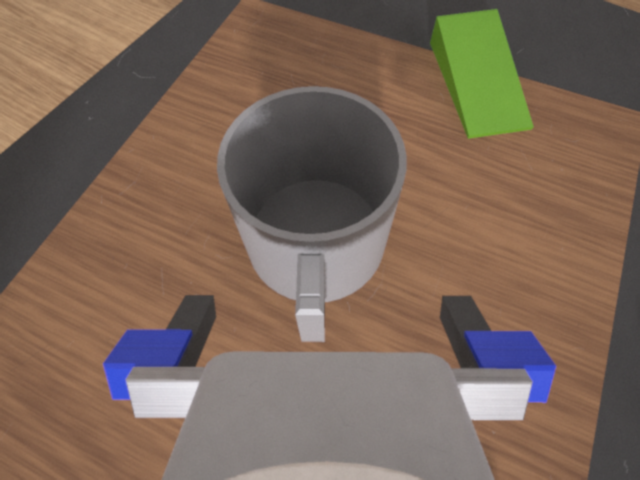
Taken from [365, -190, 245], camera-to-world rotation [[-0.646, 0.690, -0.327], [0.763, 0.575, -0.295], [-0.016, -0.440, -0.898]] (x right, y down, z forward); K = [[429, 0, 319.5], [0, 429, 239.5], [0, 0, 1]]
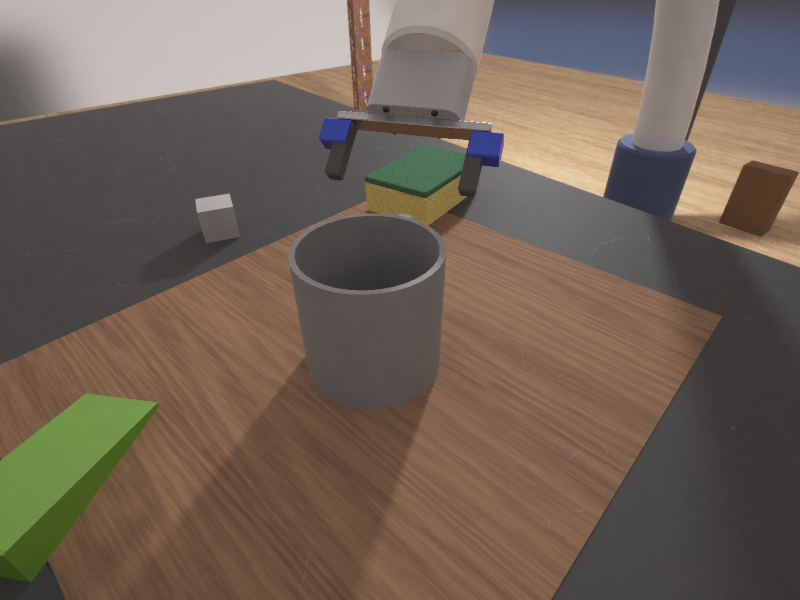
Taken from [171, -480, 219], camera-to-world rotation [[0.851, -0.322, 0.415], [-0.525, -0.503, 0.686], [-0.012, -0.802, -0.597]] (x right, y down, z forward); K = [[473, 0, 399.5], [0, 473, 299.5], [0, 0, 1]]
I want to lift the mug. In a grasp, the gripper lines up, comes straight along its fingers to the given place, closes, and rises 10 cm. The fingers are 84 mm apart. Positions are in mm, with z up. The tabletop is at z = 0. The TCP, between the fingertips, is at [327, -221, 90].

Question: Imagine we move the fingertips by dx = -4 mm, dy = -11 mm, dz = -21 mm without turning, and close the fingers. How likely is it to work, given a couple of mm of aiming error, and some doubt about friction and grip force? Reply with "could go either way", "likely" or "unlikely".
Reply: likely
